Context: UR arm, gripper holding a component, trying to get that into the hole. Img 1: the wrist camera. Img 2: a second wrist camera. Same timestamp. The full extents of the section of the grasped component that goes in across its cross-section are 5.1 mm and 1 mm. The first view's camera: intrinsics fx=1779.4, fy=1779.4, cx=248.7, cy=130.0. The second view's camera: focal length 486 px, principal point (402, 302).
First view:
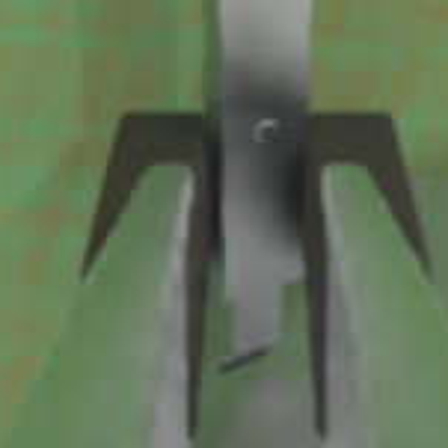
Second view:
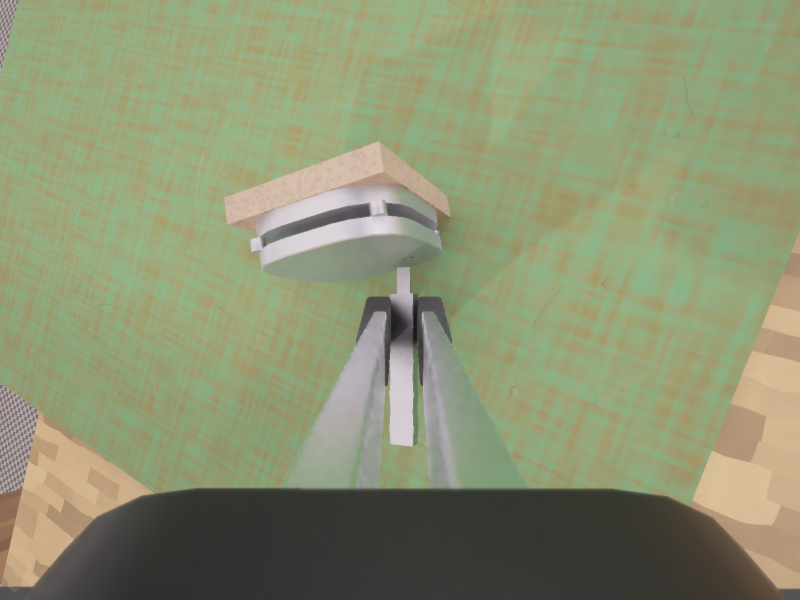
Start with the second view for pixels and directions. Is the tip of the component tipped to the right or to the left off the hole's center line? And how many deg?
right, 9°
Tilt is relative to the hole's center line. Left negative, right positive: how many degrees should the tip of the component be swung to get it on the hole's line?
-9°
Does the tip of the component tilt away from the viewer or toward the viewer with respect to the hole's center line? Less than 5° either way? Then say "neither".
neither
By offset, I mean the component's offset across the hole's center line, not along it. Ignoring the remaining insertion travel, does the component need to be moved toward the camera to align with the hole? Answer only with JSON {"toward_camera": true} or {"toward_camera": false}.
{"toward_camera": false}
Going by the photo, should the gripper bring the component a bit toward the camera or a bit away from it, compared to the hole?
A bit away from the camera, 1.3 mm.
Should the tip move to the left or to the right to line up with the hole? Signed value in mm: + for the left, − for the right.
-2.0
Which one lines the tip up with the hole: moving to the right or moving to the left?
right
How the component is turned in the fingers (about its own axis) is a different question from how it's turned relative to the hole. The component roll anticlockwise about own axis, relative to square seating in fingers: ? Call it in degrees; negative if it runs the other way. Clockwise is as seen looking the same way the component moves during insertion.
26
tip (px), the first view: (256, 345)
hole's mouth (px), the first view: (243, 358)
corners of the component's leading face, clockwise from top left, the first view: (232, 349), (276, 334), (280, 340), (236, 355)
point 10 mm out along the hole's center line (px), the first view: (226, 294)
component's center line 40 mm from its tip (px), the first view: (256, 26)
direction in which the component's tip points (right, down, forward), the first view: [0.00, 0.79, 0.61]
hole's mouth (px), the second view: (407, 258)
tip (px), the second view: (403, 267)
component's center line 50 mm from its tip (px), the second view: (403, 408)
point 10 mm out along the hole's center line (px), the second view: (412, 285)
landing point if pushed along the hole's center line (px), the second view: (402, 258)
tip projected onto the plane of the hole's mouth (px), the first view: (261, 365)
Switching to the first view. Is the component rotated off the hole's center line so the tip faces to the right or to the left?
left
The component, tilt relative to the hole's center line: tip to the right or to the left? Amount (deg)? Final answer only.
left, 10°
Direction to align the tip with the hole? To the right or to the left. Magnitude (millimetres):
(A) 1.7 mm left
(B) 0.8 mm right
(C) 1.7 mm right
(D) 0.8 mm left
A
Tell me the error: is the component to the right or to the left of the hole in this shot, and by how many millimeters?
To the right, 1.7 millimeters
